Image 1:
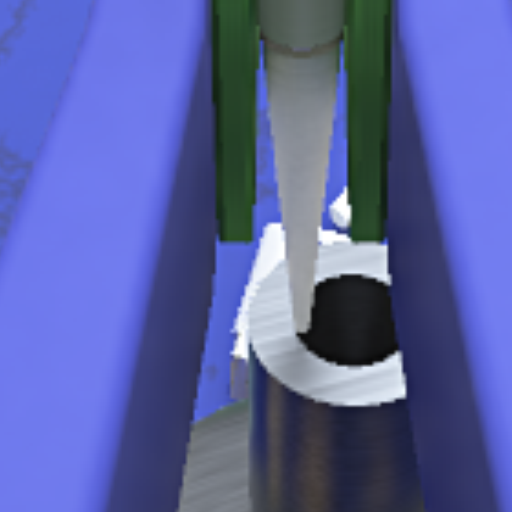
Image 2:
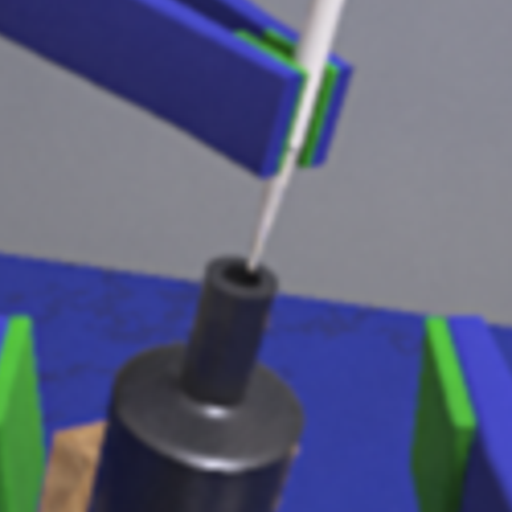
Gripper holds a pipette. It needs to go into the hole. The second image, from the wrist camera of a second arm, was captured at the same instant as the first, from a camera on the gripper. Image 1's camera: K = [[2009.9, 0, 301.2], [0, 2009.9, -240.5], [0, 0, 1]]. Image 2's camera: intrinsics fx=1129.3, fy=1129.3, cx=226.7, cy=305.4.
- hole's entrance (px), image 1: (352, 319)
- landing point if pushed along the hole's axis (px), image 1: (301, 333)
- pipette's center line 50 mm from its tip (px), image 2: (313, 45)
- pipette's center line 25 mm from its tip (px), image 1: (301, 72)
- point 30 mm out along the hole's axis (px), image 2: (276, 149)
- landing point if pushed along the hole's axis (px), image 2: (250, 269)
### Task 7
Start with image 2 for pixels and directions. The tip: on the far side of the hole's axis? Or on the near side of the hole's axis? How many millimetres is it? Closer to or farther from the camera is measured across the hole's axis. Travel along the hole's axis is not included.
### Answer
far side, 3.9 mm
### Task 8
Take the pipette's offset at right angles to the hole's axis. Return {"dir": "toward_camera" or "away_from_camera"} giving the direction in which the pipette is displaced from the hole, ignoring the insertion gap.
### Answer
{"dir": "away_from_camera"}
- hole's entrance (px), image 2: (242, 276)
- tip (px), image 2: (251, 266)
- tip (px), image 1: (301, 326)
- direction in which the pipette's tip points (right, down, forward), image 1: [0.00, 0.84, 0.54]
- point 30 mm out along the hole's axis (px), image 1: (361, 13)
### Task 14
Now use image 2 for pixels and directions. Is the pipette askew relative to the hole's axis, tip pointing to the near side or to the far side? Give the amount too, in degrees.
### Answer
0.0 degrees
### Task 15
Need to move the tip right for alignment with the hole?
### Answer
no
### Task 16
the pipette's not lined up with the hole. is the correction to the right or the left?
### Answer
to the left
